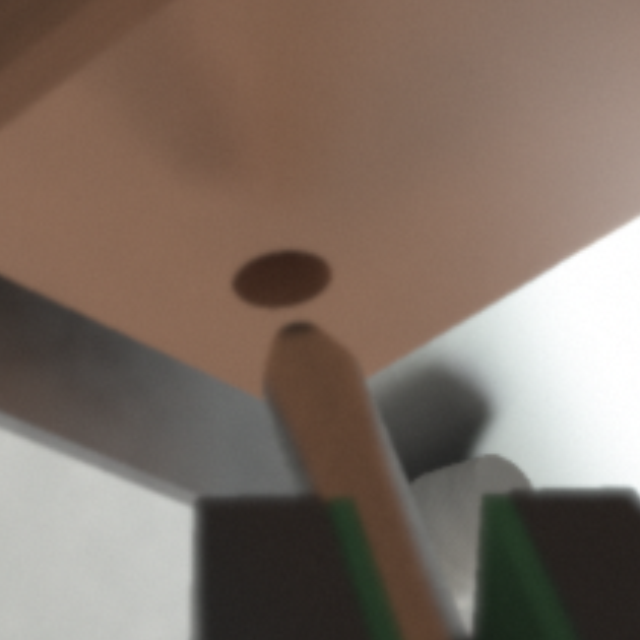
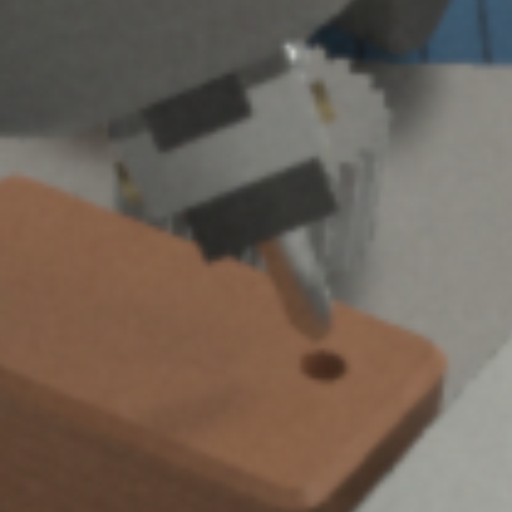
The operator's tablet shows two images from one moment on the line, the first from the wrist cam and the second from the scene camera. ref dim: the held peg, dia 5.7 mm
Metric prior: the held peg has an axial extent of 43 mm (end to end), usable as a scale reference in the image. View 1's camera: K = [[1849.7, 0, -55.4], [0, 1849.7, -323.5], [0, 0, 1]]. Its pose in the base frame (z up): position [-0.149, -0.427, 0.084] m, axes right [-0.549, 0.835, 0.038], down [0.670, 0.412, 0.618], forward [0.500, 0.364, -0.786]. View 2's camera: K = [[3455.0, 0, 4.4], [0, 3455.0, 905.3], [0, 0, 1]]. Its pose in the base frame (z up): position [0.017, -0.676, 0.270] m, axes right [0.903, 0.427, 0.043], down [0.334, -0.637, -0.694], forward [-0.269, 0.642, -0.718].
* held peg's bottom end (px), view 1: (299, 347)
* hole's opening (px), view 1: (282, 279)
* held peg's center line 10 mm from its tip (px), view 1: (340, 462)
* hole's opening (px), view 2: (323, 365)
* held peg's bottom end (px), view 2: (318, 331)
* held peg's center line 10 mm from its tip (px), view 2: (293, 269)
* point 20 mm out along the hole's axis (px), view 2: (342, 225)
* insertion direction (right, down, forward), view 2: [-0.04, 0.69, 0.72]
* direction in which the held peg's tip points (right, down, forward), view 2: [0.36, 0.60, 0.71]
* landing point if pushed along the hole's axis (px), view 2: (314, 366)
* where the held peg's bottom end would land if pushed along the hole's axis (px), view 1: (283, 268)

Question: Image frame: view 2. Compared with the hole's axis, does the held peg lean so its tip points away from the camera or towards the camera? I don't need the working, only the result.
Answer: away

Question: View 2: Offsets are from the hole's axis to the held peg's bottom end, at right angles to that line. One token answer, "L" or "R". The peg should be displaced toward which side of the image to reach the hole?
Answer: R

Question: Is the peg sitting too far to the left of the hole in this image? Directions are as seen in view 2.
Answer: Yes

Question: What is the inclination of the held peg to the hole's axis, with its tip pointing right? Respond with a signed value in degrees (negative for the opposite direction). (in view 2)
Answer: +23

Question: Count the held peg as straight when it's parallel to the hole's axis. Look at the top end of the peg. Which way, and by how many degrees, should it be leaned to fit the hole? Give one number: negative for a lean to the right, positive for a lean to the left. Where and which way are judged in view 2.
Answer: -23°
